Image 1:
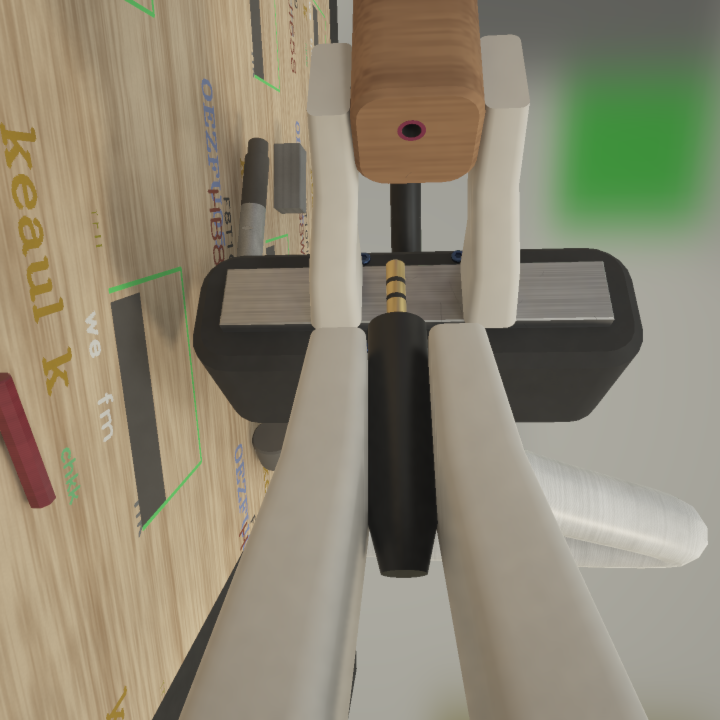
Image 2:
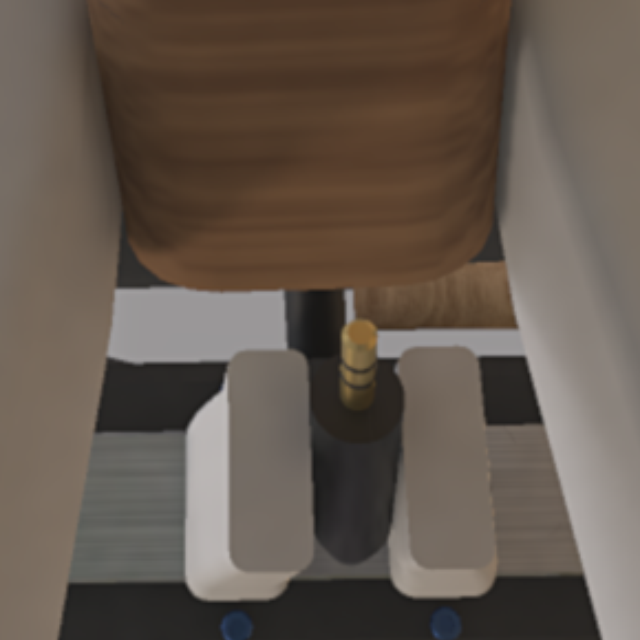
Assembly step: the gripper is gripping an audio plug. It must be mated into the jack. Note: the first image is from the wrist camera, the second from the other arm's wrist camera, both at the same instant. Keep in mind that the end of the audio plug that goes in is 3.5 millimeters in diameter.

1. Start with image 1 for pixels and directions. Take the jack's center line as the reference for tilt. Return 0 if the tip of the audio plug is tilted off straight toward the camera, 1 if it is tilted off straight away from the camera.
1
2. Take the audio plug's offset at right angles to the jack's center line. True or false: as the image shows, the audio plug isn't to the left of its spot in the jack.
False
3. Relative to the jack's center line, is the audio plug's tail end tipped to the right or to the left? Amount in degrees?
right, 1°
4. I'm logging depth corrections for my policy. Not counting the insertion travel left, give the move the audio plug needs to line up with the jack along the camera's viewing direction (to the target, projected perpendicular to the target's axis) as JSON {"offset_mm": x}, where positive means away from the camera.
{"offset_mm": 2.5}
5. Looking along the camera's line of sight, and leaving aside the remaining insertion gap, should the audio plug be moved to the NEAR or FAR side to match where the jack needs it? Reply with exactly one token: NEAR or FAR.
FAR
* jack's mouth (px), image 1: (411, 130)
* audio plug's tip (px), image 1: (395, 263)
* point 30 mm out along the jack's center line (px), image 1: (414, 257)
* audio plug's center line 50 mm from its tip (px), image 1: (403, 540)
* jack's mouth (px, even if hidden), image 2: (316, 113)
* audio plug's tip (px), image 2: (360, 332)
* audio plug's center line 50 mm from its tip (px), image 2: (350, 525)
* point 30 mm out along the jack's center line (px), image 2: (324, 338)
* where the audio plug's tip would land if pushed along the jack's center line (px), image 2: (357, 91)
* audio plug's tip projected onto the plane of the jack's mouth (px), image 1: (394, 122)
